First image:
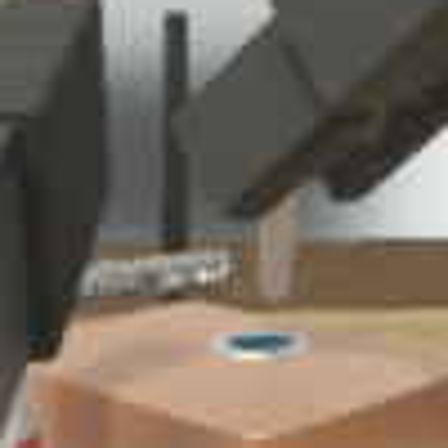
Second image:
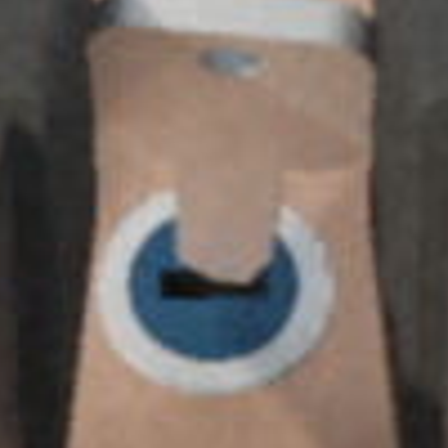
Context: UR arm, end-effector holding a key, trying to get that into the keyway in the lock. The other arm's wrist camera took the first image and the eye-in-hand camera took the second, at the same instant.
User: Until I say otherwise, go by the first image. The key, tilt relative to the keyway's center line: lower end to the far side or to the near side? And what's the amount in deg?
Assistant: 2° to the far side
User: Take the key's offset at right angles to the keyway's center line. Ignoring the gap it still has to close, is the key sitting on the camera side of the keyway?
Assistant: Yes
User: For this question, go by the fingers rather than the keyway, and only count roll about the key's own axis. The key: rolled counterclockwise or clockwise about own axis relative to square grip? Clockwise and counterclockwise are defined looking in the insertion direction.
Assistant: clockwise
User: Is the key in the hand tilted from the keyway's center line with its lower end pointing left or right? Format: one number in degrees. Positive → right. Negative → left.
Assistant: -2
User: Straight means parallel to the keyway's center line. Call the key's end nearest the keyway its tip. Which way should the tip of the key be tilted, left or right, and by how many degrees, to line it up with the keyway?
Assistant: Right, 2 degrees
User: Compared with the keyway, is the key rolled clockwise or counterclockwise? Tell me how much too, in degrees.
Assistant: 8° clockwise
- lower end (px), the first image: (276, 299)
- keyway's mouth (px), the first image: (259, 342)
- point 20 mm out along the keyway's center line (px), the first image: (260, 242)
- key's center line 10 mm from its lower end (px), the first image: (278, 250)
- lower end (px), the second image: (232, 269)
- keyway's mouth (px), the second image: (213, 283)
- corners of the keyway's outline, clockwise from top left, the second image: (158, 269), (266, 267), (268, 297), (158, 300)
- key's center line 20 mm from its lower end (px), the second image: (232, 153)
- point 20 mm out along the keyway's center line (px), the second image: (211, 165)
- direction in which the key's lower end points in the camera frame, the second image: [0.00, 0.50, 0.86]
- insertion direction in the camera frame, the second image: [0.00, 0.54, 0.84]
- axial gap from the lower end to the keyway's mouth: 8.8 mm
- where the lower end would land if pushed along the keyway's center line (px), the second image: (232, 317)
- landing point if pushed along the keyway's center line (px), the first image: (276, 343)
